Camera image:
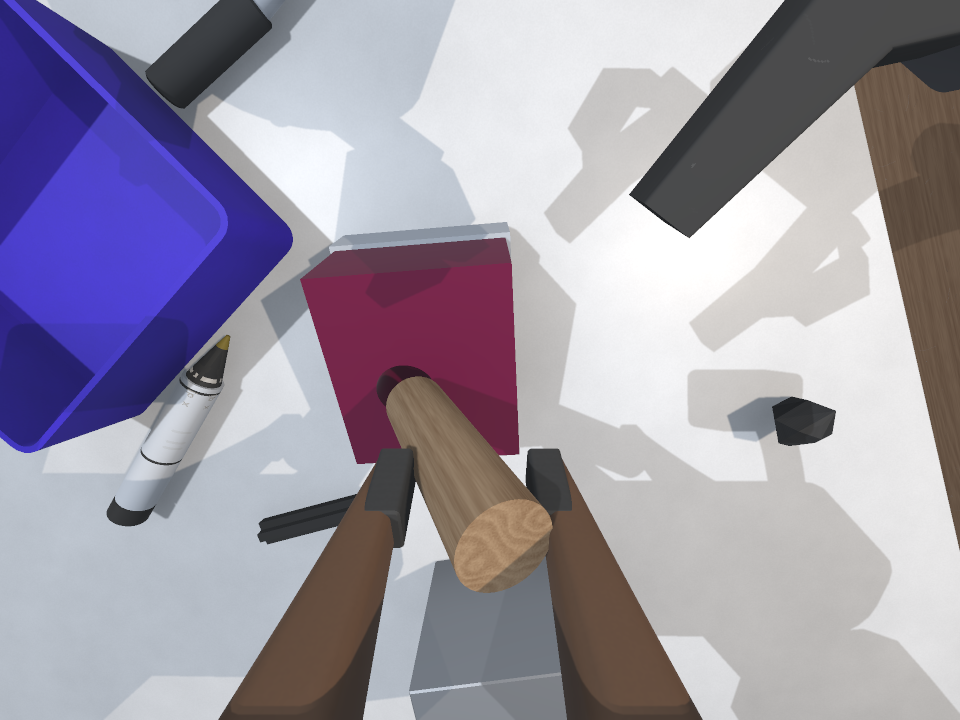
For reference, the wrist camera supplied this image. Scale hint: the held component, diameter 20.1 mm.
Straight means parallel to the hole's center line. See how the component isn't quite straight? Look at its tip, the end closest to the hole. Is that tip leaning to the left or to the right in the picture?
Left
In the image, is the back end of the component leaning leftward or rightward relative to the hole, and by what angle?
Rightward, 18°
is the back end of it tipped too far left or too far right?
right
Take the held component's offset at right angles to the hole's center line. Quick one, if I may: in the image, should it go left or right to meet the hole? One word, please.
left
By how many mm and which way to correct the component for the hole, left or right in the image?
4.4 mm left
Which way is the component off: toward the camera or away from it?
Toward the camera, 3.0 mm.
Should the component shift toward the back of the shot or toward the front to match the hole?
Toward the back
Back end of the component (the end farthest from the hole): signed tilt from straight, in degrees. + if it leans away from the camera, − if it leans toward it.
-18°
